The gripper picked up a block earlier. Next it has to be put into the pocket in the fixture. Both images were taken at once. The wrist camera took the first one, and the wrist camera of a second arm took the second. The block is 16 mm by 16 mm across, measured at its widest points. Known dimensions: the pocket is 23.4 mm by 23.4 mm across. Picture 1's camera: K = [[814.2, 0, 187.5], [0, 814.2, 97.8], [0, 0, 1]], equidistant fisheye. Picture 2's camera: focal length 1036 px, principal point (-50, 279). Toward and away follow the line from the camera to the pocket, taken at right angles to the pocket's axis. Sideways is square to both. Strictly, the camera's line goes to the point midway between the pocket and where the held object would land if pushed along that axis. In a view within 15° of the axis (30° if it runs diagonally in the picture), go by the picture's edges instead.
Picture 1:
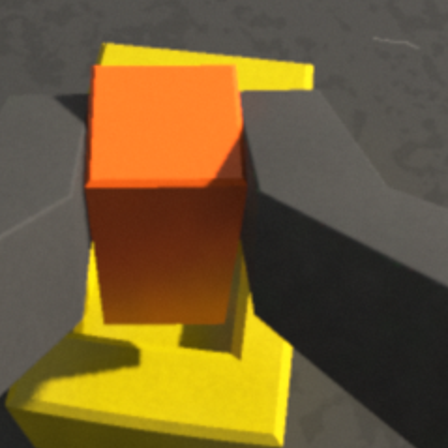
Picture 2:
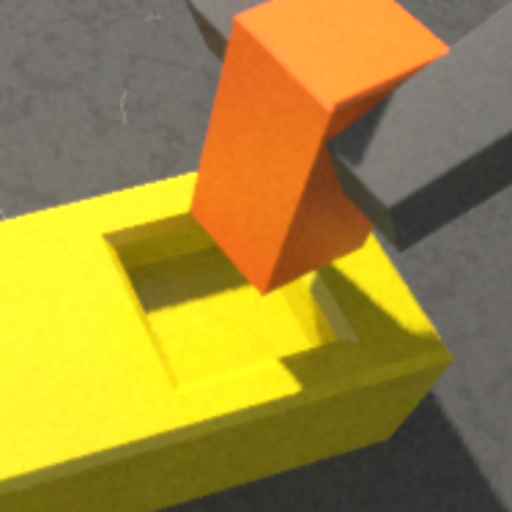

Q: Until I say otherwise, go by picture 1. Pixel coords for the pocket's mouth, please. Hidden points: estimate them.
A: (163, 269)
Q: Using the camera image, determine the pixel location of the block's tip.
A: (162, 273)
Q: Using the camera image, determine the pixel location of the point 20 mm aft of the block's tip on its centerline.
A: (163, 195)
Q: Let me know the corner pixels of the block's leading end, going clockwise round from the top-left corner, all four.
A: (109, 228), (213, 227), (219, 321), (108, 323)
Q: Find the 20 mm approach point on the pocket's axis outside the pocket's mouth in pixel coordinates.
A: (158, 201)
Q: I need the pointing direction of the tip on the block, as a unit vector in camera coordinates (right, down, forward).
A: [-0.03, 0.64, 0.77]
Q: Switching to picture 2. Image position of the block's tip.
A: (274, 230)
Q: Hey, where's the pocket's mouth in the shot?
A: (225, 285)
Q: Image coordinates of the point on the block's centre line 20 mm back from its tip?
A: (311, 126)
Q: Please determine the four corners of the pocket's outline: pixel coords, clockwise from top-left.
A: (114, 240), (263, 201), (342, 334), (181, 380)
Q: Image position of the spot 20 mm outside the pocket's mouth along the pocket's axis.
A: (260, 197)
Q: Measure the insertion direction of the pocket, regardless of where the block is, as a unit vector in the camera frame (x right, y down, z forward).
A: [0.00, 0.54, 0.84]
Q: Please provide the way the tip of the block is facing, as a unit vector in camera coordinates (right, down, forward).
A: [0.04, 0.56, 0.83]
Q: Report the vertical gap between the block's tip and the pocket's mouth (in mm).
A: 9.5
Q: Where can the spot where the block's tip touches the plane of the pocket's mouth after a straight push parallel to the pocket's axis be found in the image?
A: (256, 269)
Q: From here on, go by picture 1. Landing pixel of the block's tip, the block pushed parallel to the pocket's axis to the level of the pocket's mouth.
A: (164, 301)
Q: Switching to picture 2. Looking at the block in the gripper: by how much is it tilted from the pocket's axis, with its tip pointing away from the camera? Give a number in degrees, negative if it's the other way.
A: 0
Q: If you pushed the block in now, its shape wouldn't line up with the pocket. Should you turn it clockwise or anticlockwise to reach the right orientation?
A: Turn it clockwise.
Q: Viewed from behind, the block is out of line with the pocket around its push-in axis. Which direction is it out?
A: Counterclockwise
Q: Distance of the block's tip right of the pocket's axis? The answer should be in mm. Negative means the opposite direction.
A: 3.1
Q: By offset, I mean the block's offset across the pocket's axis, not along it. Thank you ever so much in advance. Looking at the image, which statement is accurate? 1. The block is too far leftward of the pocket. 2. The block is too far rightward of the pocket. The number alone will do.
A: 2
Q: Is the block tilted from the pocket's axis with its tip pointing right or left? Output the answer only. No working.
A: right
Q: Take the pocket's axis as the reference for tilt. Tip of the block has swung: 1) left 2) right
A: 2
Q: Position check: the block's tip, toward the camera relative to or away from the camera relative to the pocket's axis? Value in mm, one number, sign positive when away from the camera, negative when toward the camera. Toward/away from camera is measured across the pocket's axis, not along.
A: 4.5
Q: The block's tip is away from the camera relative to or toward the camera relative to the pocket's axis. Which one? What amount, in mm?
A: 4.5 mm away
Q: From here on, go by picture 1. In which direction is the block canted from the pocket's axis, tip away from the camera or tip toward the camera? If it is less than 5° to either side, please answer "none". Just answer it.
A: none
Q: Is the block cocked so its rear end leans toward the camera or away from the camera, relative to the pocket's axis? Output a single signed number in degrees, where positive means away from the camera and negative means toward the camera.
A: 1
